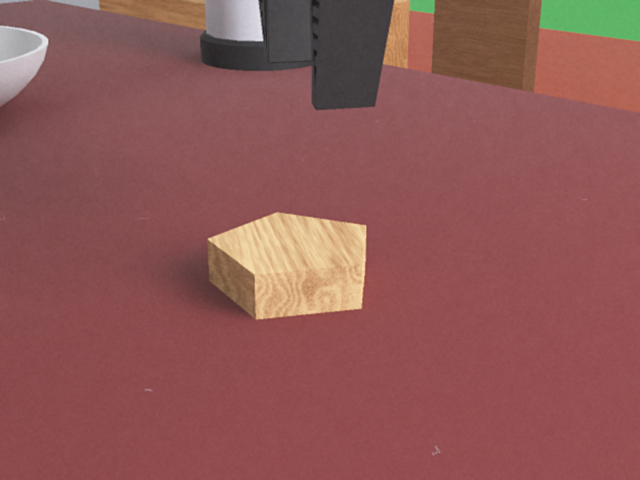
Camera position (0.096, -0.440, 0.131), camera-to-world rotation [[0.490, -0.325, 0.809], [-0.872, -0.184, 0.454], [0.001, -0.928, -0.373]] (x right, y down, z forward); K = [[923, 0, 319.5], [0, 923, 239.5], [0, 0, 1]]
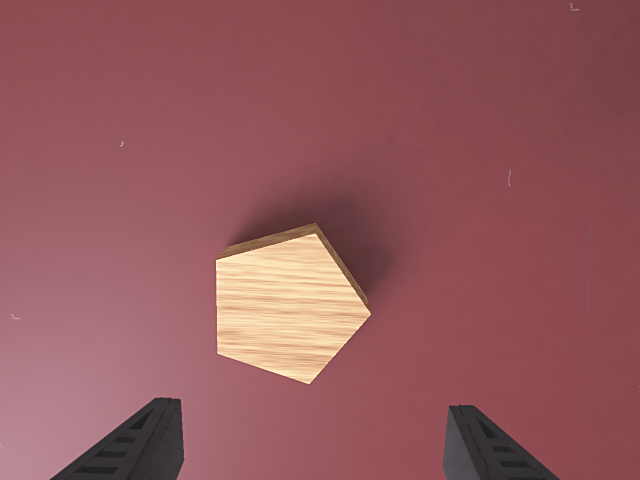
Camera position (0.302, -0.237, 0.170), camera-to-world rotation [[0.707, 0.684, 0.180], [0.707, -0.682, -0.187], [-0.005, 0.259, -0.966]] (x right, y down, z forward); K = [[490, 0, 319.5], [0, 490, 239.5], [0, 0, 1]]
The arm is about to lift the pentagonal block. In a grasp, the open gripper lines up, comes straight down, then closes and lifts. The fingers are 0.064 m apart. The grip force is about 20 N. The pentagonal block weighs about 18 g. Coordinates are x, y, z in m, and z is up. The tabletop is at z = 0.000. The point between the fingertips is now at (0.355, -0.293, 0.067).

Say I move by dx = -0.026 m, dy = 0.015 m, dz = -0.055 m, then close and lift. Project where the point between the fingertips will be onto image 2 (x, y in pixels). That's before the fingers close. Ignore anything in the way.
(292, 254)

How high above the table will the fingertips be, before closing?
0.011 m

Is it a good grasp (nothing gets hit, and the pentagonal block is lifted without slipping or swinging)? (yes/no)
yes

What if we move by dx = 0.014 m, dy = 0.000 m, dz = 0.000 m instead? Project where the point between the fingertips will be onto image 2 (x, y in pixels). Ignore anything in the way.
(352, 465)
